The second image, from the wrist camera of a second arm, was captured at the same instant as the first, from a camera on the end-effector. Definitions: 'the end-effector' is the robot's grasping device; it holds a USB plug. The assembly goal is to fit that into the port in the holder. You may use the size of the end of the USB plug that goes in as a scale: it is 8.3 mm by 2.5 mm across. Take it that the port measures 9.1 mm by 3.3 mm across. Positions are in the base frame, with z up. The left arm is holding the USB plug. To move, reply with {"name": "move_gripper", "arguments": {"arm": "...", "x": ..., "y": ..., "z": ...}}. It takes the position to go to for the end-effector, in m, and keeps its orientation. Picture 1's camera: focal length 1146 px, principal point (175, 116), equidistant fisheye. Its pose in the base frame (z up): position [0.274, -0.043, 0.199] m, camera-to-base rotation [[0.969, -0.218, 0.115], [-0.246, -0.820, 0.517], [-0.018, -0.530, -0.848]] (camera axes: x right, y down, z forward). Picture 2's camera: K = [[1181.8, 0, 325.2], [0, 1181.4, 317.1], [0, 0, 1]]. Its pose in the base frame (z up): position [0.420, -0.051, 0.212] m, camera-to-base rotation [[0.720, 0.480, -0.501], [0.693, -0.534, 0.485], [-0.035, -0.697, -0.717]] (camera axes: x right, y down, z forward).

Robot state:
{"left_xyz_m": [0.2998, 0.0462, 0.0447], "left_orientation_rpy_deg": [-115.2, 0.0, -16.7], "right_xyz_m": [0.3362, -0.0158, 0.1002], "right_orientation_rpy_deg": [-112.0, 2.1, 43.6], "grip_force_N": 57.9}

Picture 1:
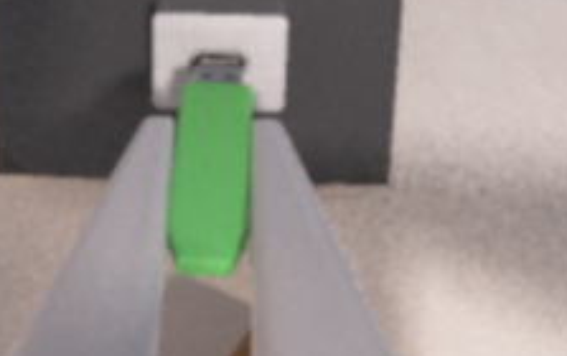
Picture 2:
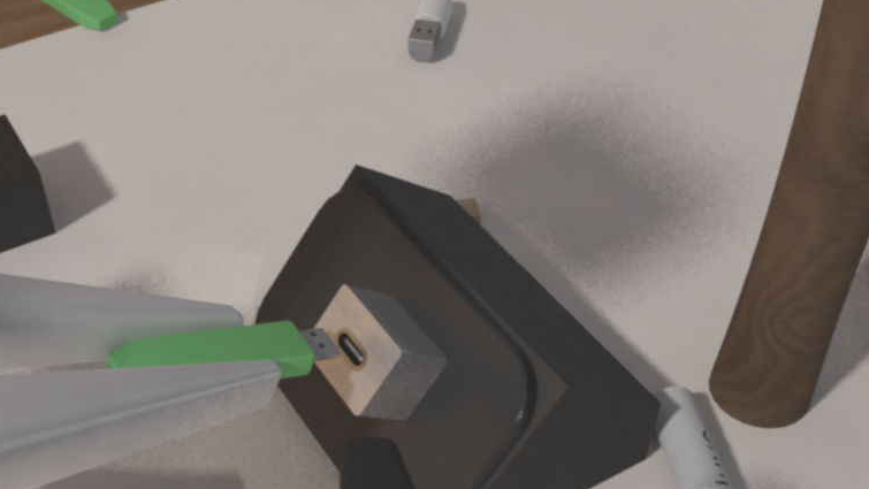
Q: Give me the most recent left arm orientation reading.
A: [-115.2, 0.0, -16.7]

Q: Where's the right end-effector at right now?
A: [0.3362, -0.0158, 0.1002]

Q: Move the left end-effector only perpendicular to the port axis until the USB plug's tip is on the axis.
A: {"name": "move_gripper", "arguments": {"arm": "left", "x": 0.2997, "y": 0.0458, "z": 0.0442}}
